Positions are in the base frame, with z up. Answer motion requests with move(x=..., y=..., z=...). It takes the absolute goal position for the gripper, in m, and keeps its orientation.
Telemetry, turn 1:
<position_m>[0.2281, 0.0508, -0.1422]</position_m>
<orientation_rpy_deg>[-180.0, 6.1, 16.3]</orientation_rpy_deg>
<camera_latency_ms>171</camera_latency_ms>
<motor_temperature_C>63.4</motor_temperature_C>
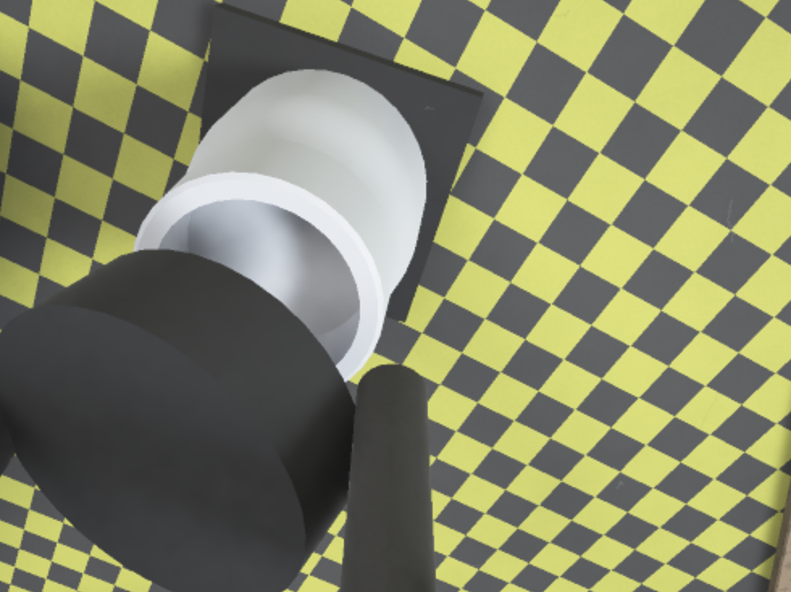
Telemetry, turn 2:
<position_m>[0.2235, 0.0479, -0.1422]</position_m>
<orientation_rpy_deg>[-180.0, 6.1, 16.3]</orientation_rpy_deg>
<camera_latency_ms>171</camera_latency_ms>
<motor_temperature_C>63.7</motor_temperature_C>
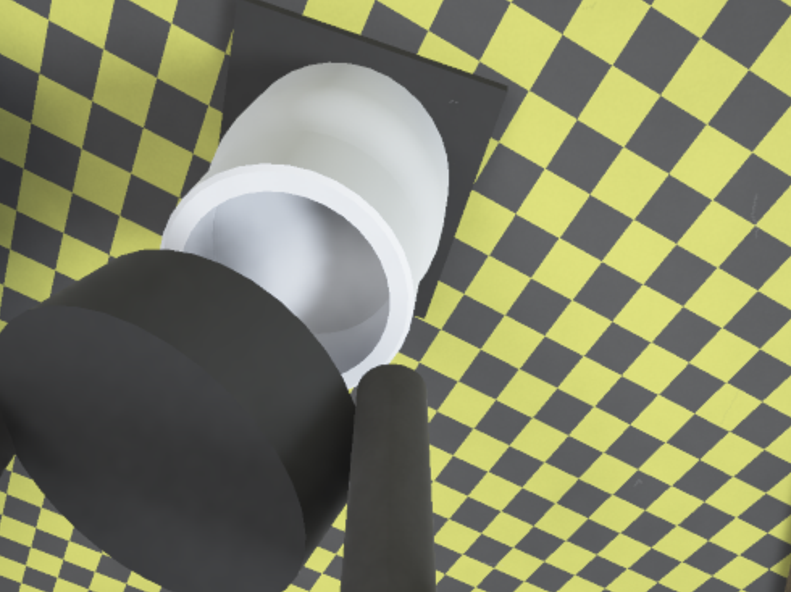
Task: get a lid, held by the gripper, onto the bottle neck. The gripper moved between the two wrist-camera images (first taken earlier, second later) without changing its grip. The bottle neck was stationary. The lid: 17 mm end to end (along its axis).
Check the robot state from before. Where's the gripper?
[0.2235, 0.0479, -0.1422]

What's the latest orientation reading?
[-180.0, 6.1, 16.3]

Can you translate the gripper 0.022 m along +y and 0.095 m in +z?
move(x=0.2235, y=0.0699, z=-0.0472)
